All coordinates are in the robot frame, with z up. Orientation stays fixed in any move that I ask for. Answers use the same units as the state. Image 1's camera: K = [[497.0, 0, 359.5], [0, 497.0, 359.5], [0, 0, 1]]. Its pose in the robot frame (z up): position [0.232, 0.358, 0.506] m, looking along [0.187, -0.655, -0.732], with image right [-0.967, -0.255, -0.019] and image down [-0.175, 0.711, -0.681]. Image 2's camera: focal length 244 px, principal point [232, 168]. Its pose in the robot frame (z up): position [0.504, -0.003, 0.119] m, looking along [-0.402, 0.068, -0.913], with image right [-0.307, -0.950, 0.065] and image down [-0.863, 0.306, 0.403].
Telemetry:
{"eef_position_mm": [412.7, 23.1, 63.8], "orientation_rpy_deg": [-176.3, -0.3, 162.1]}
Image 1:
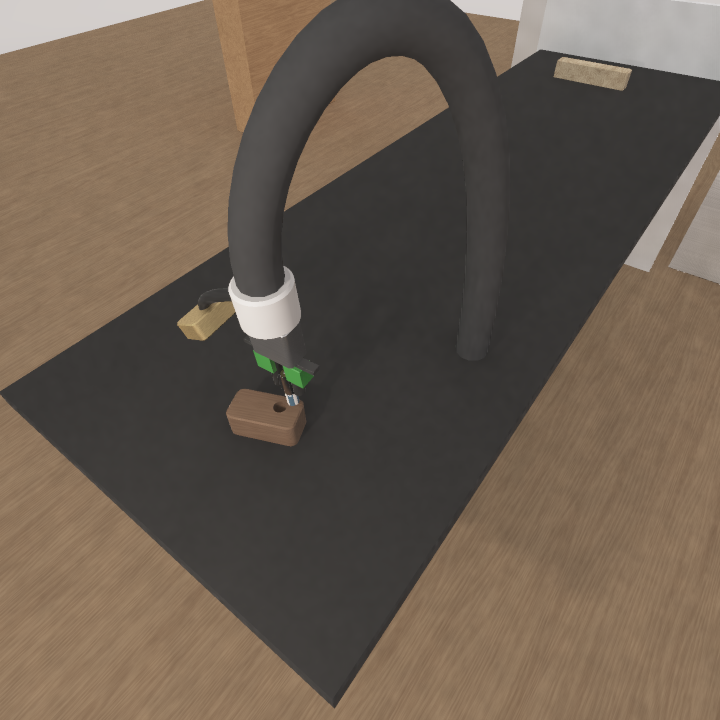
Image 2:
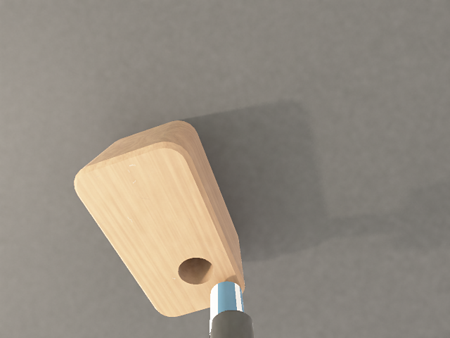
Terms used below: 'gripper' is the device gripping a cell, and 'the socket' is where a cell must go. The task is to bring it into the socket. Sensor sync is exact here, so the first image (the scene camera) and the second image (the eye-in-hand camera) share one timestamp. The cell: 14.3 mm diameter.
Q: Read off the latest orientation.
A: [-176.3, -0.3, 162.1]
